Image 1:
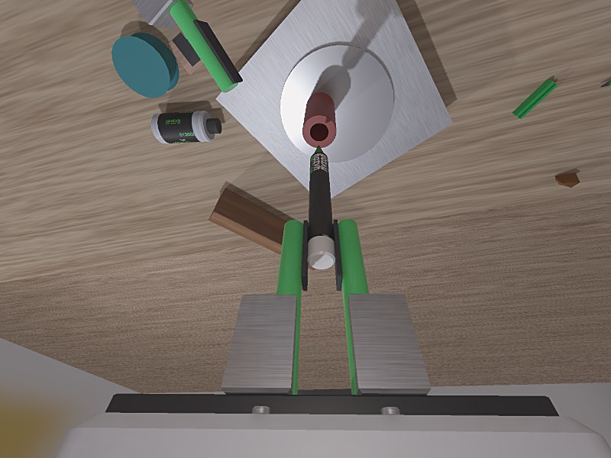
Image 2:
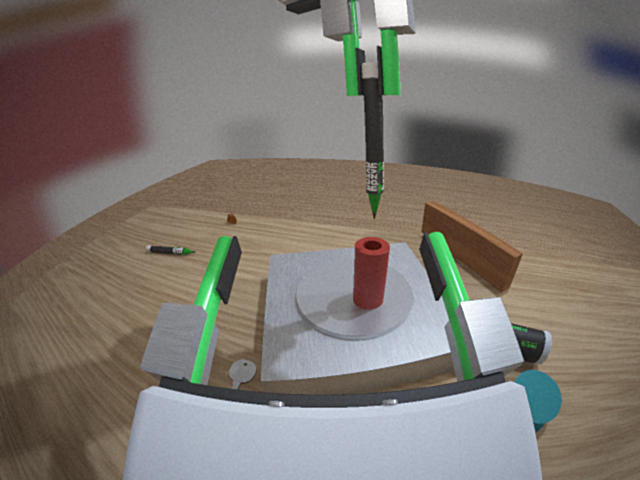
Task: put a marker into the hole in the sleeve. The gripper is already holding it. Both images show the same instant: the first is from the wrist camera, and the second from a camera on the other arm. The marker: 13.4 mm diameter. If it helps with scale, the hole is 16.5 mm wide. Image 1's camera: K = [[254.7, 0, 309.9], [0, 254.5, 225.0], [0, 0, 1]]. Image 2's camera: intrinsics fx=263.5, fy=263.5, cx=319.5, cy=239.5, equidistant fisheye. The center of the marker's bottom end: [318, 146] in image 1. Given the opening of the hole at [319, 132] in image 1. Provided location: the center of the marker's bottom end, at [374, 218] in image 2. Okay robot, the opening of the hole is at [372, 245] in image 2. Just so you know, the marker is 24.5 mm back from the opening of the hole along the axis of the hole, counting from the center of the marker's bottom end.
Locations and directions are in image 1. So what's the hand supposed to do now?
It's lined up and straight, so push it straight in.
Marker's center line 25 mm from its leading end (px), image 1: [319, 161]
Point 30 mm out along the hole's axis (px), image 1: [318, 148]
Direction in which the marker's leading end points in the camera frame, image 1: [0.01, -0.69, 0.72]
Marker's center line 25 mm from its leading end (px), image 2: [374, 188]
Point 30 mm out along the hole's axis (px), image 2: [374, 212]
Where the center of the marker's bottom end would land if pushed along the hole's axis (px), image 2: [372, 244]
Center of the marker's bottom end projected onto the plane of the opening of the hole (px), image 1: [319, 133]
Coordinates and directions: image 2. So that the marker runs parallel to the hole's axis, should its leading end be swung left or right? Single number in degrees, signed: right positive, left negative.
-2
